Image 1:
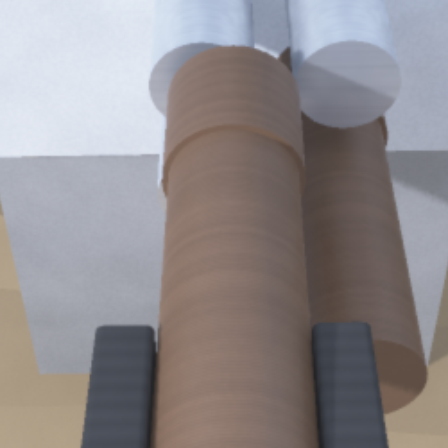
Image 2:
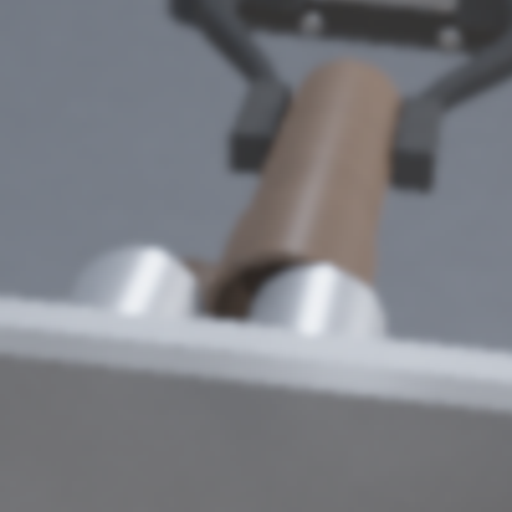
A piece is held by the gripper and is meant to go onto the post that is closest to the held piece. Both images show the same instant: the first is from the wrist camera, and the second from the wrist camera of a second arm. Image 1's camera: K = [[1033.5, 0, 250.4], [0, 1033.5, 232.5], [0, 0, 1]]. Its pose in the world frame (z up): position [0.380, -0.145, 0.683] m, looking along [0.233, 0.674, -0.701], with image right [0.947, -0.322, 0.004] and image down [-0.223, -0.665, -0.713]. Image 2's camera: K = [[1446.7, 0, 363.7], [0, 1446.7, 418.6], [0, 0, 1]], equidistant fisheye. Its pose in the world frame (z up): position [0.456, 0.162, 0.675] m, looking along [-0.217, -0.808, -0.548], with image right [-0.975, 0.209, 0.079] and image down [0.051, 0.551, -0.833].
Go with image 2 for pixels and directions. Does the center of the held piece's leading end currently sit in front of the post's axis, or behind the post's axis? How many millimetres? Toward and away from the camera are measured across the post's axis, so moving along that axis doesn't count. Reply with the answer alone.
2 mm behind
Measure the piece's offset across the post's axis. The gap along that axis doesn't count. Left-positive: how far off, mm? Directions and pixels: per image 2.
5 mm
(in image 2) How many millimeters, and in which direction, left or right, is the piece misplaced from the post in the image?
5 mm, left
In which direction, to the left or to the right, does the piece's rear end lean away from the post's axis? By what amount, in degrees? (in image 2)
0.7° right
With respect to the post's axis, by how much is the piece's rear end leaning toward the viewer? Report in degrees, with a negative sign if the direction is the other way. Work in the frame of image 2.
0.9
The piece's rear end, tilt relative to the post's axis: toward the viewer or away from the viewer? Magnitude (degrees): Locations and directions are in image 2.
0.9° toward
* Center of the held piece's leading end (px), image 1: (233,100)
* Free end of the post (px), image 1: (202,87)
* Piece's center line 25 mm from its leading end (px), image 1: (234,197)
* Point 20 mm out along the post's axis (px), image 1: (202,163)
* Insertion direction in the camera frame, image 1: [-0.03, -0.70, 0.71]
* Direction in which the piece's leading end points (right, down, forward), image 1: [-0.01, -0.69, 0.72]
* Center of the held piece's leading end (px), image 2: (280,323)
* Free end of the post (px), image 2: (317,327)
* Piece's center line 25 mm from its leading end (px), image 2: (305,243)
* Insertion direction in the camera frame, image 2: [-0.09, 0.54, -0.84]
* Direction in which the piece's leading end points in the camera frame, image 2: [-0.10, 0.55, -0.83]
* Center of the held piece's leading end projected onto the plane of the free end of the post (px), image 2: (278,331)
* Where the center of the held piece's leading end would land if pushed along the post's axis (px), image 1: (233,92)
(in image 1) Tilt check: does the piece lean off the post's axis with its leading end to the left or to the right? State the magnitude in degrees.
0.9° right
